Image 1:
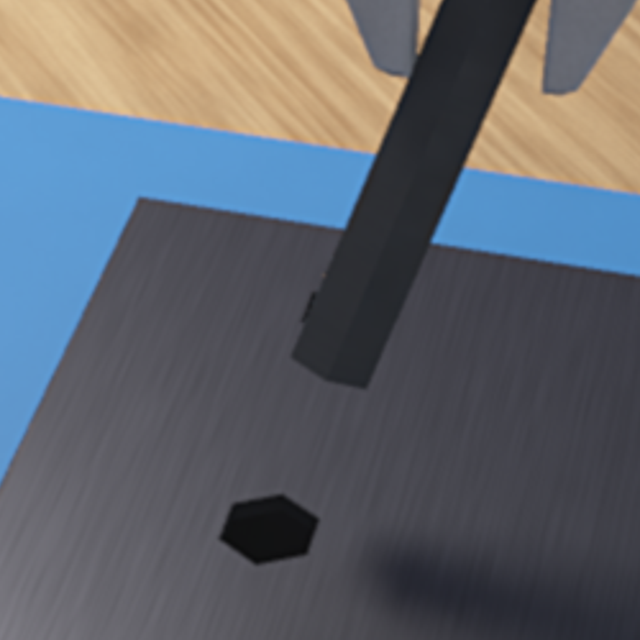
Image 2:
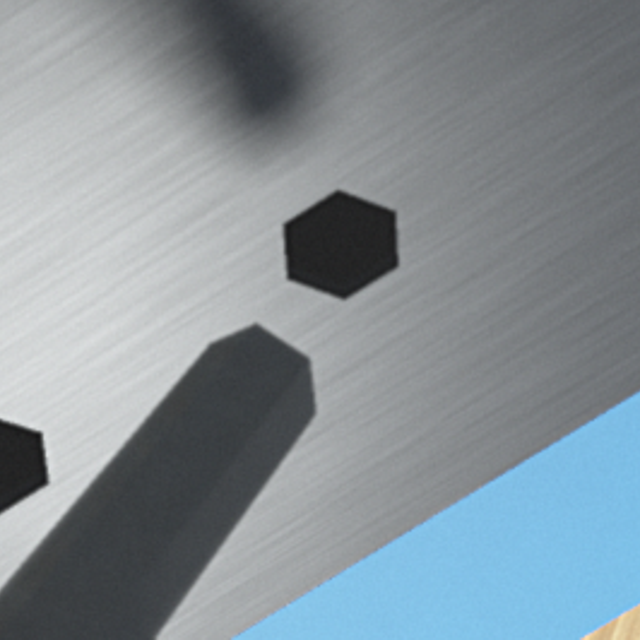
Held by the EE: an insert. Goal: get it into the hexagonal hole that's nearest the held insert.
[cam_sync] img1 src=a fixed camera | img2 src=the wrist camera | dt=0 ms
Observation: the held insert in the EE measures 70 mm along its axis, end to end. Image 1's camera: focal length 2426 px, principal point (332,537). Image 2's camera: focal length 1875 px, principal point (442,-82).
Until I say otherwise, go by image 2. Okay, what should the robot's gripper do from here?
Swing the insert's back end 29° right and 4° to the far side, pivoting on its tip. Twist it 3° clockwise, as seen from its back end. Move the insert 8.9 mm right and 1.9 mm to the far side. Then push it straight in.
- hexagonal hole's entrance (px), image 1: (269,529)
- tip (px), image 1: (330,366)
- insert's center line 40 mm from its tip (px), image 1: (465,53)
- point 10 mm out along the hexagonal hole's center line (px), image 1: (269,469)
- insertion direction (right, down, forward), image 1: [-0.02, 0.71, 0.71]
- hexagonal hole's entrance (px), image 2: (341,245)
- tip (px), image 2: (263,378)
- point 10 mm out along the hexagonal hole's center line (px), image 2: (352,303)
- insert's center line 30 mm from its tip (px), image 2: (84,607)
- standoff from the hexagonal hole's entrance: 21.6 mm
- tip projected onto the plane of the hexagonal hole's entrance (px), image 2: (249,243)
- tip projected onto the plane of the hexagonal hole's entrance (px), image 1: (328,498)
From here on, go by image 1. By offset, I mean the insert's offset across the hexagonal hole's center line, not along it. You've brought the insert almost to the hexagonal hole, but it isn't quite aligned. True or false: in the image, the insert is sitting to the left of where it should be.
False
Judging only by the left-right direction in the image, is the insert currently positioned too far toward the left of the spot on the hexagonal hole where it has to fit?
No
